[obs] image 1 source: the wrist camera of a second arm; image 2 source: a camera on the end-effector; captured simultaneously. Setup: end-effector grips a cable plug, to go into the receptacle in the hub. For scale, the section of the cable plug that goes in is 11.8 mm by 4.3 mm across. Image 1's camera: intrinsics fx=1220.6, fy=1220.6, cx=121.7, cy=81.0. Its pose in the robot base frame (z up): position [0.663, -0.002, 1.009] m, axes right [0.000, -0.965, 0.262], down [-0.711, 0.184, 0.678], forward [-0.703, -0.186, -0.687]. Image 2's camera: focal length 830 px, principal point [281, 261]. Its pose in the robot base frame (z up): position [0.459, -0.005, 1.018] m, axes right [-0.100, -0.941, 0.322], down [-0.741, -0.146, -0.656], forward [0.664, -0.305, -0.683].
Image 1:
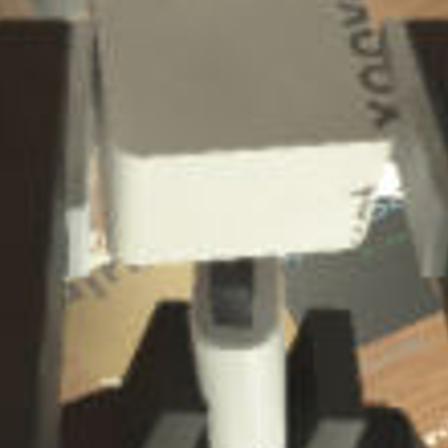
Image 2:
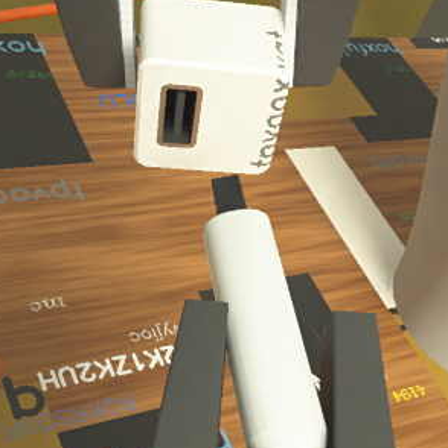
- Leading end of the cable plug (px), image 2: [227, 200]
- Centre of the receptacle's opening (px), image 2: [179, 117]
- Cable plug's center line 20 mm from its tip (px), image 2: [251, 300]
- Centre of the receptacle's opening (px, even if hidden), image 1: [170, 163]
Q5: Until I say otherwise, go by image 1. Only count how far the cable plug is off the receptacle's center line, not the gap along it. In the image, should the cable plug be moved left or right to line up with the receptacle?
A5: Left
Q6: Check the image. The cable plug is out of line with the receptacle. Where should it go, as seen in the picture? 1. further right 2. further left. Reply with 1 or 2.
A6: 2
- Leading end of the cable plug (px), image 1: [231, 240]
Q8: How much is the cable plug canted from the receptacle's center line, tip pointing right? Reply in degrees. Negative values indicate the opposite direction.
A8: -8
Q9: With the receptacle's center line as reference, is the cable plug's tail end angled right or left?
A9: Right
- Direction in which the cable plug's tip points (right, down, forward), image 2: [-0.21, -0.78, 0.59]
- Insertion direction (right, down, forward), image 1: [0.02, -0.64, -0.76]
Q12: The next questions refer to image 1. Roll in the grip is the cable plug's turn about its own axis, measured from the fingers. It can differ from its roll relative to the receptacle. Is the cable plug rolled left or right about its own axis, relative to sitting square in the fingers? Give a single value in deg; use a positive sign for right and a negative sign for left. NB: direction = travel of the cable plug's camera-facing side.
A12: -7
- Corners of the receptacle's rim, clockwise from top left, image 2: [166, 87], [197, 90], [190, 144], [161, 142]
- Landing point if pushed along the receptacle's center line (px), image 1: [247, 148]
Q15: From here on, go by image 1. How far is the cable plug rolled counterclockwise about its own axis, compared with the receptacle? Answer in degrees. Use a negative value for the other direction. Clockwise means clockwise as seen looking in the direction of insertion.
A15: 13
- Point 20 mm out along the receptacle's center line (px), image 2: [178, 206]
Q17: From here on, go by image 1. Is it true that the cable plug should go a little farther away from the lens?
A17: No
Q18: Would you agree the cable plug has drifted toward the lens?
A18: No
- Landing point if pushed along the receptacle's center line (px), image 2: [224, 126]
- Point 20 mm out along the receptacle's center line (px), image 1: [160, 270]
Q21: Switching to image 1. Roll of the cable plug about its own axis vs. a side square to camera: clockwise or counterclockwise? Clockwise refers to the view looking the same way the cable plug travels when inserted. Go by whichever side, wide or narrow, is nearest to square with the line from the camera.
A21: Counterclockwise
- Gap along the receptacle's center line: 16.9 mm
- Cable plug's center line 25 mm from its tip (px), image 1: [242, 349]
